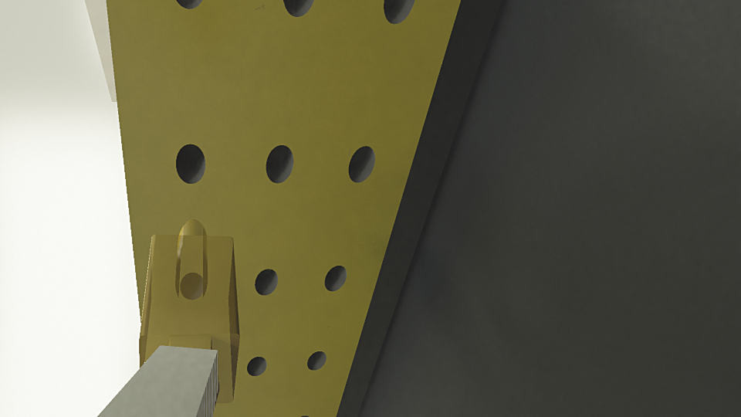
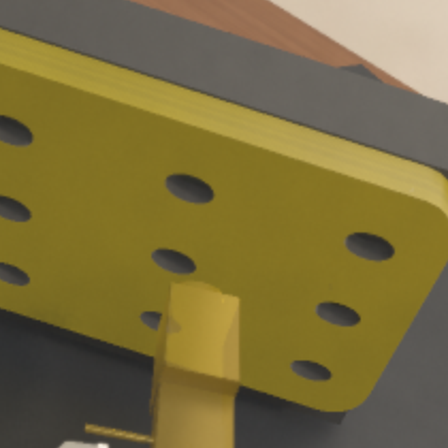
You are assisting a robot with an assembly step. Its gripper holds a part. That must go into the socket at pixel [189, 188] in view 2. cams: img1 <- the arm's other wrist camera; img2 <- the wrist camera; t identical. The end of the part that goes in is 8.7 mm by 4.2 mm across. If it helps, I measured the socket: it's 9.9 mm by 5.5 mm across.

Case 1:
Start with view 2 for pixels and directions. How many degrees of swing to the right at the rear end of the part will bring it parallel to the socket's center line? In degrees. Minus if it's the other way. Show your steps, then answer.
Leading end at (198, 291)
30 mm back along its center line: (192, 421)
If it were straight, that would be at (152, 416)
The difference has a component of 38.9 px to the right
At about 6.88 px/mm, that's 38.9 / 6.88 = 5.7 mm
Its rear end leans asin(5.7 / 30) = 11° that way, so its leading end points to the left
So: -11
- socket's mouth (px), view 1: (190, 164)
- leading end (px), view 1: (192, 242)
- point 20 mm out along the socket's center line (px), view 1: (193, 240)
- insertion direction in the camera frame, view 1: [-0.22, -0.69, 0.69]
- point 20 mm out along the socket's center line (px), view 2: (163, 247)
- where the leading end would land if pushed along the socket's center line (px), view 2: (232, 201)
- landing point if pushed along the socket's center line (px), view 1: (189, 127)
